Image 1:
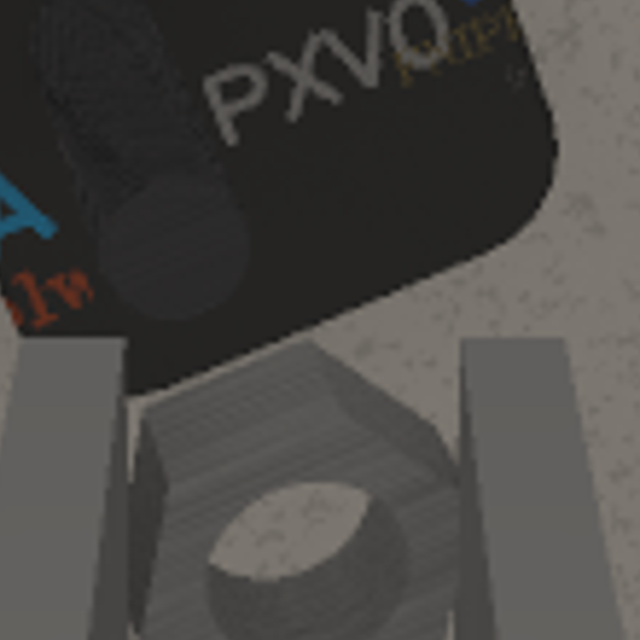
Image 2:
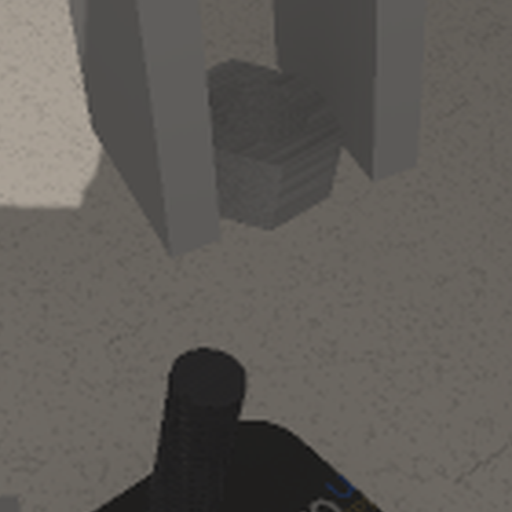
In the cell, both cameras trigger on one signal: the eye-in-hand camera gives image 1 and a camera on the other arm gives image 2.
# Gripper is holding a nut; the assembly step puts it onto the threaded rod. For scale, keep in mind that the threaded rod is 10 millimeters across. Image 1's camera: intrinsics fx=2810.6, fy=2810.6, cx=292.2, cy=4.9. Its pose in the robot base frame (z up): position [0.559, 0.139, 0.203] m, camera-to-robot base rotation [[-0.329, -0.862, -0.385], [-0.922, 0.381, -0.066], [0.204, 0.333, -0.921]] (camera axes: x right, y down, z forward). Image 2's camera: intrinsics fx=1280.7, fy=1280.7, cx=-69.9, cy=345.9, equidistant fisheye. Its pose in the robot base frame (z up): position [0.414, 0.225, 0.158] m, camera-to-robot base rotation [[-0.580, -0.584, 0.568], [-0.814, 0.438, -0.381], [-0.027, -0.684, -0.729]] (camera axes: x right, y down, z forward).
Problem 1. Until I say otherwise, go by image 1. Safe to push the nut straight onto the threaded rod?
Yes. It's lined up and straight, so push it straight on.
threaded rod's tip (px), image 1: (177, 253)
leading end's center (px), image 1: (275, 491)
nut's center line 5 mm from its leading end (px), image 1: (294, 539)
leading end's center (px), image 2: (245, 174)
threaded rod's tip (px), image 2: (209, 375)
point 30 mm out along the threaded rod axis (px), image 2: (245, 185)
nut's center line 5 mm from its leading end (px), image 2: (252, 137)
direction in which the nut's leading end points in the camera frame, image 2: [0.02, 0.68, 0.73]
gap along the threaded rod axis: 31.2 mm
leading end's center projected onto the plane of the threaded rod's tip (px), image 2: (208, 373)
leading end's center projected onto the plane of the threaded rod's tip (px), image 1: (177, 249)
